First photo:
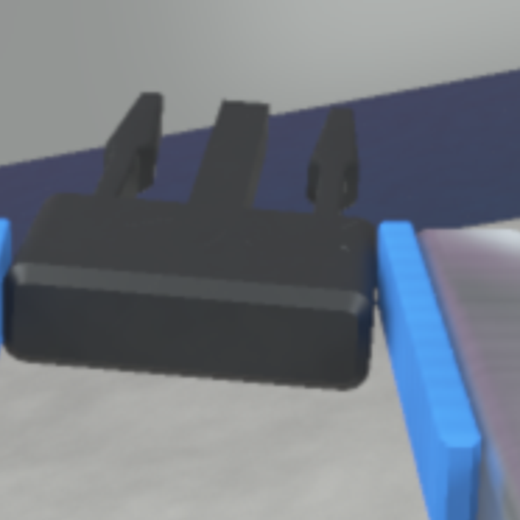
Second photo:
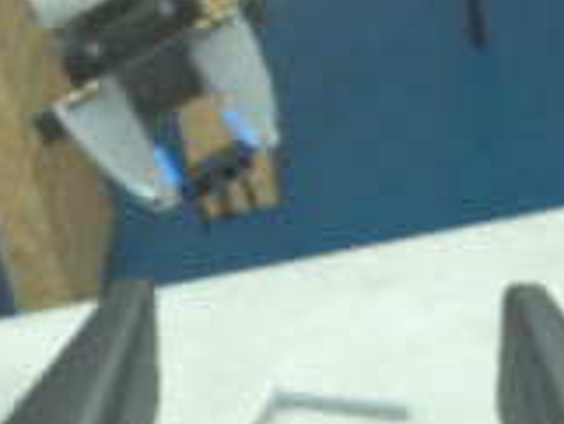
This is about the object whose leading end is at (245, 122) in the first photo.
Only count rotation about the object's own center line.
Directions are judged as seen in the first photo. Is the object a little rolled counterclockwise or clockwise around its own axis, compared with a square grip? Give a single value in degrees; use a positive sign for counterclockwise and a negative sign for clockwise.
-2

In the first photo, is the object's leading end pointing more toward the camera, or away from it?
Away
